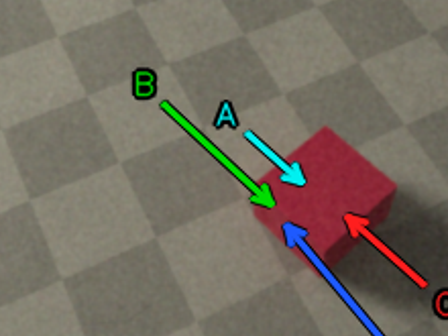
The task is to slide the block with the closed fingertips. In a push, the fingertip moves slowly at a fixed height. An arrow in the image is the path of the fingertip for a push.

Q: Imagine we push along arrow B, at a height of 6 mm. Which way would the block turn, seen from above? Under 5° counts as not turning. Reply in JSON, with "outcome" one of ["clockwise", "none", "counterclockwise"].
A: {"outcome": "counterclockwise"}
